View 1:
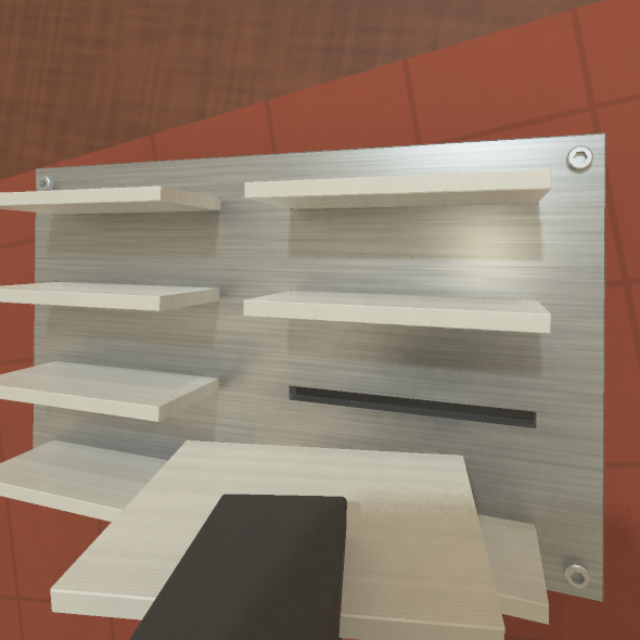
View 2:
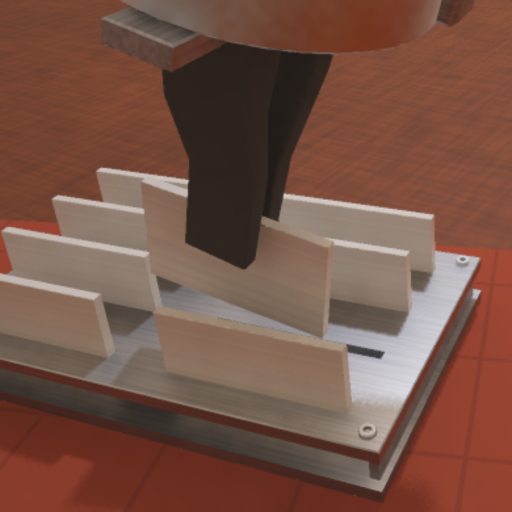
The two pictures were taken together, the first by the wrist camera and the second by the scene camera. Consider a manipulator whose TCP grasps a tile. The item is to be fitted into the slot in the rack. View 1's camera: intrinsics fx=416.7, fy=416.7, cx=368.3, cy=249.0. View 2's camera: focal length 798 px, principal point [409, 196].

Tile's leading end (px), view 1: [321, 454]
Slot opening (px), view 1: [402, 405]
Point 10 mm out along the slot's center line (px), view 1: [393, 421]
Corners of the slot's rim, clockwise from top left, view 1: [288, 385], [536, 411], [536, 428], [288, 399]
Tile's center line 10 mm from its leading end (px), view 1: [311, 484]
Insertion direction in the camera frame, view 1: [0.27, 0.01, 0.96]
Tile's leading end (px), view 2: [237, 302]
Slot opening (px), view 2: [295, 337]
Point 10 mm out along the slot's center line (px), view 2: [291, 312]
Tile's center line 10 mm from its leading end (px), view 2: [236, 279]
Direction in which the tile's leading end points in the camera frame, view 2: [-0.11, 0.79, 0.60]
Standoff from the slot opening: 15.5 mm
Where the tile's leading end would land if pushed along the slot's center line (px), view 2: [243, 341]
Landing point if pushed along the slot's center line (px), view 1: [344, 426]

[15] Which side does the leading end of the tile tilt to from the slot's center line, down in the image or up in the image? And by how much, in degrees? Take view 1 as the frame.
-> 6° up

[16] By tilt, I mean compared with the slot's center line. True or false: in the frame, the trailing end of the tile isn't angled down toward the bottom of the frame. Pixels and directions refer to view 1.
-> False

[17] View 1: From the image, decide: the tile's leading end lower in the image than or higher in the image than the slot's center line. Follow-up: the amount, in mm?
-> 6.9 mm lower

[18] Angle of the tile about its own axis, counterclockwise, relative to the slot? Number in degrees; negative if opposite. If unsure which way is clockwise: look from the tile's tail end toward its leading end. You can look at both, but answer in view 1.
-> -1
